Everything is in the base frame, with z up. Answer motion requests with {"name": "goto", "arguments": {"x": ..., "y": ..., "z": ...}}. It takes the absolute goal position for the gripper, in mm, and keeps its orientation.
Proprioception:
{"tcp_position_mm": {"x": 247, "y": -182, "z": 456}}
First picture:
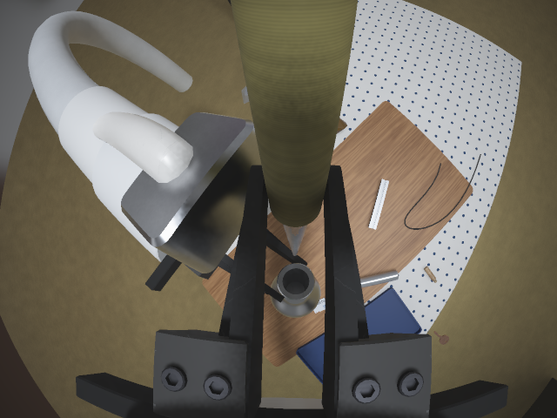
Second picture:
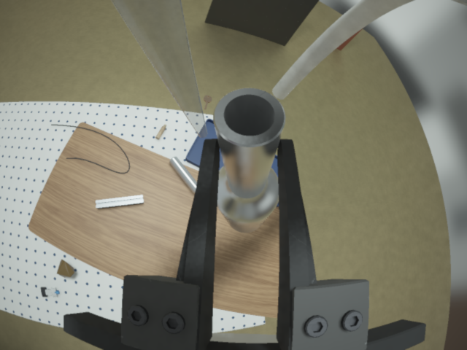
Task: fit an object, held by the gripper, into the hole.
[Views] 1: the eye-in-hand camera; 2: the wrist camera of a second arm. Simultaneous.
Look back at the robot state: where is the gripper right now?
{"x": 247, "y": -182, "z": 456}
